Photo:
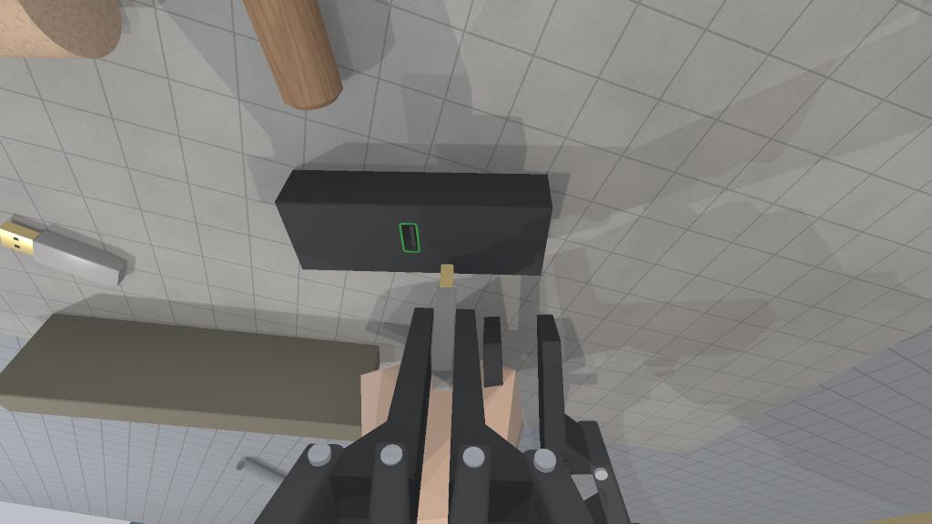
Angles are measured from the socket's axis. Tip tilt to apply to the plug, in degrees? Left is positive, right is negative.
-2°

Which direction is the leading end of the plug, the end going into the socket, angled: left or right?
left

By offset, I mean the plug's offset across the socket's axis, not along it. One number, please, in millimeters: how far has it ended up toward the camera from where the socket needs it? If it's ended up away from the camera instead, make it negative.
-14.6 mm

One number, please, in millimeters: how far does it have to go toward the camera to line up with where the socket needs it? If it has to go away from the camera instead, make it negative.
+14.6 mm

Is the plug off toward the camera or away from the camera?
away from the camera

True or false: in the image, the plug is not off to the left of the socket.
True

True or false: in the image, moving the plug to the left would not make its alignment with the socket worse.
True
